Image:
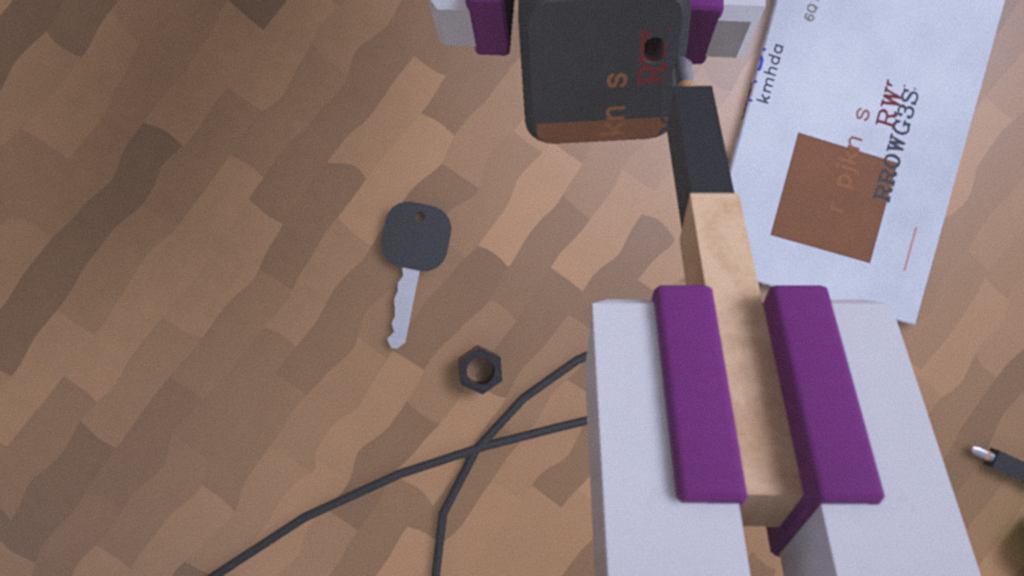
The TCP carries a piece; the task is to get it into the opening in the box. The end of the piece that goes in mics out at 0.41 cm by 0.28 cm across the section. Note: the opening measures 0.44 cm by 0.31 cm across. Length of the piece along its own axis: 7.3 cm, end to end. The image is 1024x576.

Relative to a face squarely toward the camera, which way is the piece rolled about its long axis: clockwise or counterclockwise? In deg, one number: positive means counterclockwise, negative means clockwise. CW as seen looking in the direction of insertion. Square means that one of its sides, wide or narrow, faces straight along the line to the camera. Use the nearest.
-17
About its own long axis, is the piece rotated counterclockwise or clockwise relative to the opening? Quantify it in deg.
clockwise, 3°
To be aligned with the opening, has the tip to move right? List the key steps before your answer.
Tip at [680, 61], opening at [653, 50]
Gap along the axis ≈ 4.1 mm
Pushed straight in, it lands at [676, 47]
Its miss has a component of 23.3 px right
Scale that way ≈ 6.41 px/mm
Offset = 23.3 / 6.41 = 3.6 mm
Answer: no
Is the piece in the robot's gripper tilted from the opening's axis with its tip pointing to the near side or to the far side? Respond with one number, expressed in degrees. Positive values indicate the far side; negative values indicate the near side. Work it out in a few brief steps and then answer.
Tip at [680, 61]
50 mm back along its center line: [727, 328]
If it were straight, that would be at [742, 304]
The difference has a component of 21.6 px to the far side
At about 5.17 px/mm, that's 21.6 / 5.17 = 4.2 mm
Its back end leans asin(4.2 / 50) = 5° that way, so its tip points to the near side
Answer: -5
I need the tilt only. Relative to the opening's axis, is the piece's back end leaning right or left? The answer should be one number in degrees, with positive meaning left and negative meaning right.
3
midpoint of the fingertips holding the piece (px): [724, 326]
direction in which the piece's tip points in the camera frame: [0.01, -0.81, 0.59]
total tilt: 5°
